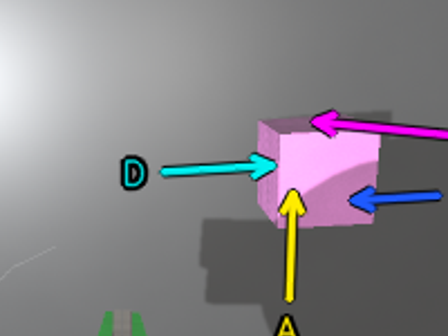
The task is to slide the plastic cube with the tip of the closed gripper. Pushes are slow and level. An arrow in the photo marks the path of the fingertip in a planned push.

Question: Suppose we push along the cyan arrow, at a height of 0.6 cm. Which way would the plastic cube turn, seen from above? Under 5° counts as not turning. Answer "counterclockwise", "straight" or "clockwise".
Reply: straight
